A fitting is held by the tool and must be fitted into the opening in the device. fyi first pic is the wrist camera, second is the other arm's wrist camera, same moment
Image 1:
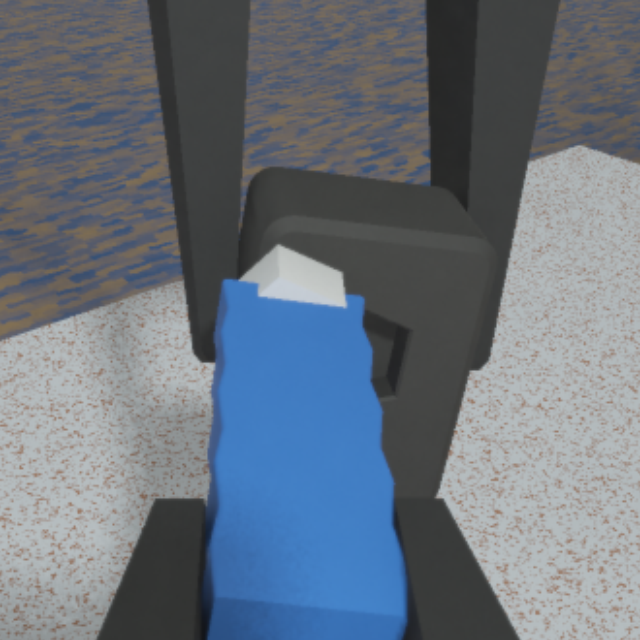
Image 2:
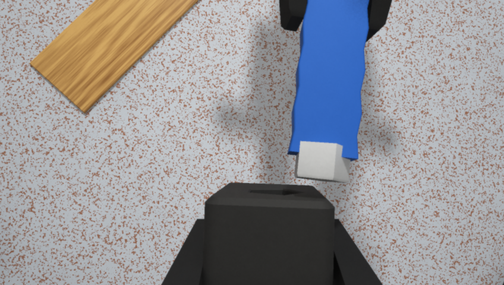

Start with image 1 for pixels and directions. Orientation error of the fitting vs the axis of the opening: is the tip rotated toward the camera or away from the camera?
Toward
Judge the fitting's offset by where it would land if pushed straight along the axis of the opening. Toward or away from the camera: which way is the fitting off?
Toward the camera
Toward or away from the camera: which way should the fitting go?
Away from the camera
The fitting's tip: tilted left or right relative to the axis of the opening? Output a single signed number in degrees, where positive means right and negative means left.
7
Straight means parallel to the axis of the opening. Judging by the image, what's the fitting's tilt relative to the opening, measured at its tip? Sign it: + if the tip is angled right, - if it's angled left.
7°
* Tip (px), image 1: [287, 294]
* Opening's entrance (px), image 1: [353, 359]
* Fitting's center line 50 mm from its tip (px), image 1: [299, 549]
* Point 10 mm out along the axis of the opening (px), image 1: [365, 393]
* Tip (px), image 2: [319, 179]
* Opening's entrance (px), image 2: [274, 191]
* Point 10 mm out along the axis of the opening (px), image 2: [275, 159]
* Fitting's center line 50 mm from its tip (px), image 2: [334, 11]
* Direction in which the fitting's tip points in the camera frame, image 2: [-0.12, 0.98, -0.13]
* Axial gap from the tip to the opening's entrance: 4.9 mm
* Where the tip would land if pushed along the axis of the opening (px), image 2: [318, 197]
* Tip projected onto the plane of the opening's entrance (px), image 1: [283, 279]
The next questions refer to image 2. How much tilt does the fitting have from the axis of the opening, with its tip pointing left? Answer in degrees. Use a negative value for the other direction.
4
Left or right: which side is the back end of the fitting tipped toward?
Right
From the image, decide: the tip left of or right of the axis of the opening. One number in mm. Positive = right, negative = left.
13.0
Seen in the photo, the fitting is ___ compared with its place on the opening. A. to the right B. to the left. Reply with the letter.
A
